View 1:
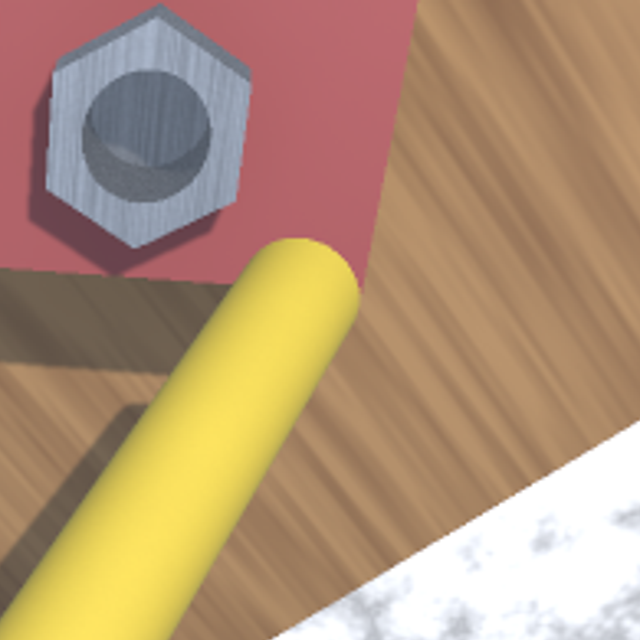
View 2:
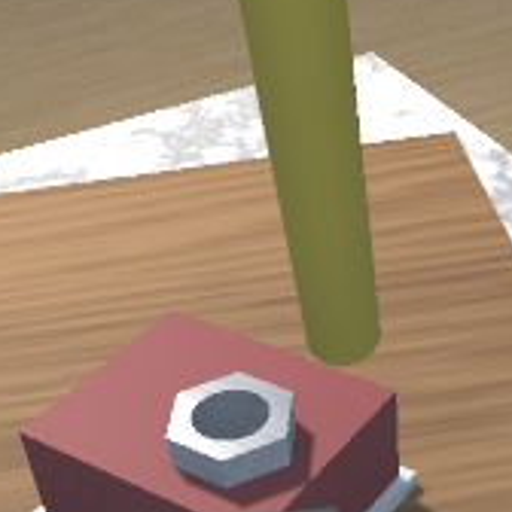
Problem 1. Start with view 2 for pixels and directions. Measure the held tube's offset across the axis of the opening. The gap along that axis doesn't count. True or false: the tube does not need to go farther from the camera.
True
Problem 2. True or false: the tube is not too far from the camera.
False
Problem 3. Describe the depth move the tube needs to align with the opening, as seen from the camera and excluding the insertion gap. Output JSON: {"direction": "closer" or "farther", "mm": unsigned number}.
{"direction": "closer", "mm": 7.5}
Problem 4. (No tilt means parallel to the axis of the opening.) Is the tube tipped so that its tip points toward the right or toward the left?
Its tip points toward the right.
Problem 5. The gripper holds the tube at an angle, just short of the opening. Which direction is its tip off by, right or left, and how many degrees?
Right, 4 degrees
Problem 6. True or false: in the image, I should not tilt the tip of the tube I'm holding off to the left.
False
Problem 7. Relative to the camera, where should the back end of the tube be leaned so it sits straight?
Away from the camera
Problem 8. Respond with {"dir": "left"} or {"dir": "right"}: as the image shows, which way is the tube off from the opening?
{"dir": "right"}
